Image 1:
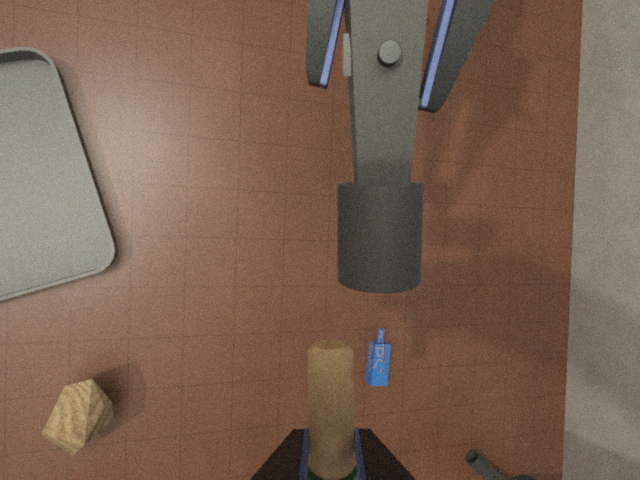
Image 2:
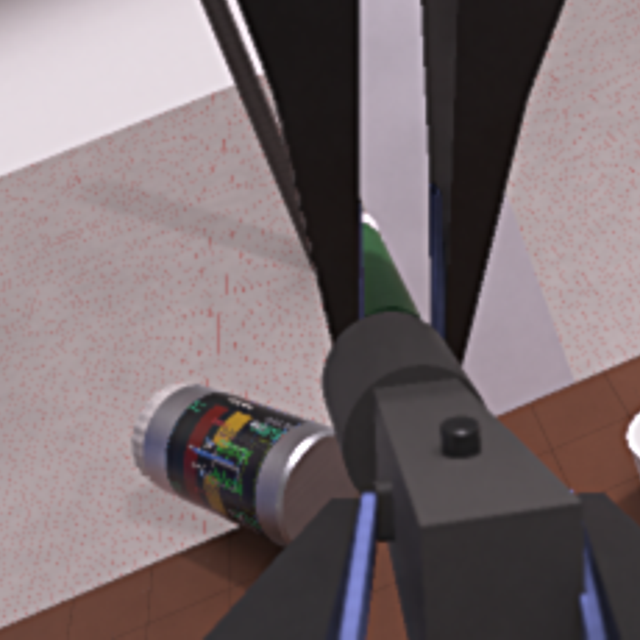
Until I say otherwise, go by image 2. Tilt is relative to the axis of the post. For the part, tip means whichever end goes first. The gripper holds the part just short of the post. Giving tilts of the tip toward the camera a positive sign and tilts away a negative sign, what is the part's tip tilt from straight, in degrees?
-7°
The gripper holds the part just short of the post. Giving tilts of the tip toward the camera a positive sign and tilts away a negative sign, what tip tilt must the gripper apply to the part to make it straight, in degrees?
+7°
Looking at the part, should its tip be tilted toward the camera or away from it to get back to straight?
toward
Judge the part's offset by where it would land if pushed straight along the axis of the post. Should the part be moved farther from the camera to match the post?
Yes
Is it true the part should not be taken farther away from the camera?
No
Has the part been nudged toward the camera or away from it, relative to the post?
Toward it
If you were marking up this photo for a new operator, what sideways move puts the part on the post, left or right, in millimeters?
Right, 1.8 mm
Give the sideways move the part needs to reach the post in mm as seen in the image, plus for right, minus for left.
+1.8 mm
